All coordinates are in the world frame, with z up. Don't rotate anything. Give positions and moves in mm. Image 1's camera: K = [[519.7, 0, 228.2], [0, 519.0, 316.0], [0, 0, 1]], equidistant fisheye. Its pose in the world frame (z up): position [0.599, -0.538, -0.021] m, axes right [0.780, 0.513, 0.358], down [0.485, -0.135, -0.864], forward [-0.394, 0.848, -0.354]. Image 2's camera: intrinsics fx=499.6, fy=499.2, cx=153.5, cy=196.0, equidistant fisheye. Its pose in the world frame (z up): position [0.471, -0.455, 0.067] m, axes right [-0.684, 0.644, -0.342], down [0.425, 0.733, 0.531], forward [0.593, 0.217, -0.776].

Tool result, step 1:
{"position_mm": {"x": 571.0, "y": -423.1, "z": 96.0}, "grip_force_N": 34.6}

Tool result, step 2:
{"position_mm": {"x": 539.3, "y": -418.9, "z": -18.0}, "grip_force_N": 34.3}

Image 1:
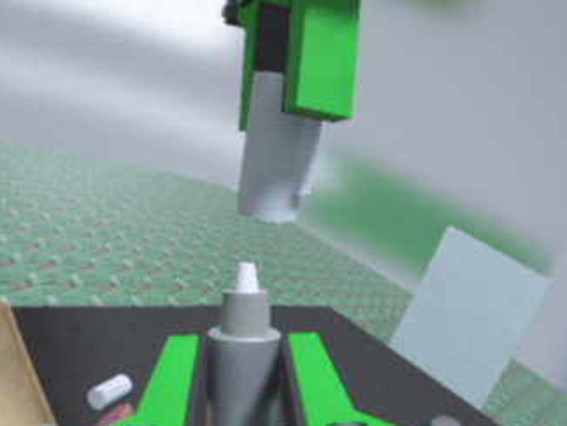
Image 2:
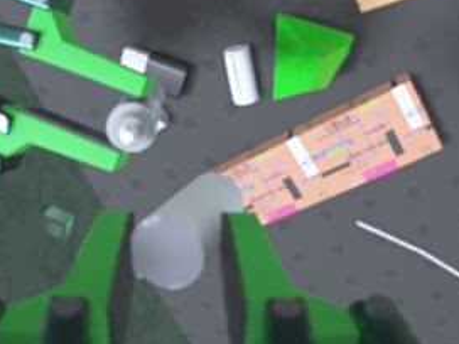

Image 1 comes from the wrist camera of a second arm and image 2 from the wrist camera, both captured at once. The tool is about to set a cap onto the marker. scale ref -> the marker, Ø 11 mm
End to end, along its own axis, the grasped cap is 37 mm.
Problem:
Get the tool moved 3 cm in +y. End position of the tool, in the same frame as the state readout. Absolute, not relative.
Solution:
{"x": 539.3, "y": -388.9, "z": -18.0}
